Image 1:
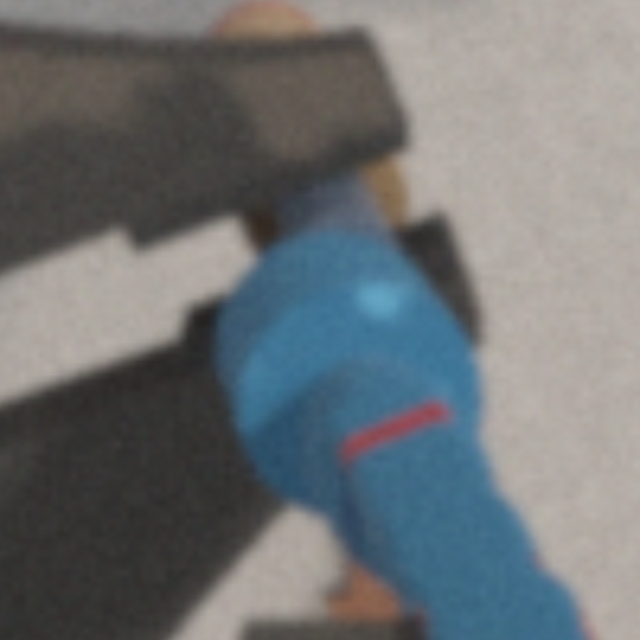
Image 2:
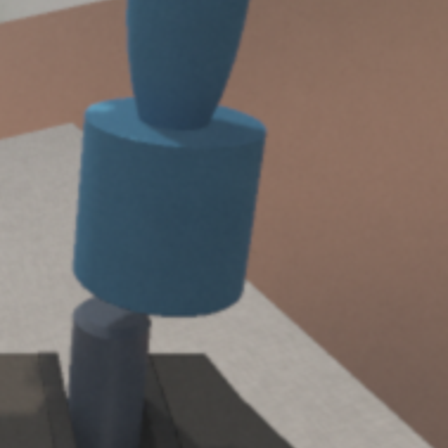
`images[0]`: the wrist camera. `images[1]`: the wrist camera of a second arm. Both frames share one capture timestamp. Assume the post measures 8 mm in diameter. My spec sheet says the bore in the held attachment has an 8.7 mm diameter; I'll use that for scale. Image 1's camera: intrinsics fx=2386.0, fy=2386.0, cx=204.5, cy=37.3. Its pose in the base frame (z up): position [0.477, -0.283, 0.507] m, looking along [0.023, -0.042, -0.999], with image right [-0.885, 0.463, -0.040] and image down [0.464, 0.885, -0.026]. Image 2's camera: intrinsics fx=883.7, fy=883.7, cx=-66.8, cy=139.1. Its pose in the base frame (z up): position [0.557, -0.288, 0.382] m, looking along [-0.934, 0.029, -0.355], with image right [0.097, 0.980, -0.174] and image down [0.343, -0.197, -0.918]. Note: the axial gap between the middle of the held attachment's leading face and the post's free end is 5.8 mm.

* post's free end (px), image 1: [348, 264]
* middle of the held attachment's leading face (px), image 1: [328, 341]
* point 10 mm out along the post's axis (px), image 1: [361, 297]
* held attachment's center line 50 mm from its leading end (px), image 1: [463, 594]
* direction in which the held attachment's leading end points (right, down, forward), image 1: [-0.09, -0.13, 0.99]
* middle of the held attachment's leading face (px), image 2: [156, 278]
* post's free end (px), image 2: [112, 311]
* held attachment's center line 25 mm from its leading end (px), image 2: [184, 22]
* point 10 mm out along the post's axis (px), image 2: [119, 223]
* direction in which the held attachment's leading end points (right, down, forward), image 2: [-0.02, 0.95, 0.31]
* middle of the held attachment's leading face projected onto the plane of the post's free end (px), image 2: [150, 329]
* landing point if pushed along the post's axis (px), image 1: [321, 320]
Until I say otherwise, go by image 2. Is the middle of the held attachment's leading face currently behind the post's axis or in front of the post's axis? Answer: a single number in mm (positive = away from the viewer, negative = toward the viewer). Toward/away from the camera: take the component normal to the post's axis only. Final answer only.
-2.5
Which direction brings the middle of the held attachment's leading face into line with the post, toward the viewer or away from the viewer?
away
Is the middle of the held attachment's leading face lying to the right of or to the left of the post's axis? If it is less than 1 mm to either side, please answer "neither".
right
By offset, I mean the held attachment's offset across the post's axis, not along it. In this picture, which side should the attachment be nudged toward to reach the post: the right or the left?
It should be nudged toward the left.
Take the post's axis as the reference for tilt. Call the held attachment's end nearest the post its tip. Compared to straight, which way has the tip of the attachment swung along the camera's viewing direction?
Toward the camera
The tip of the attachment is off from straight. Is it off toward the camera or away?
toward
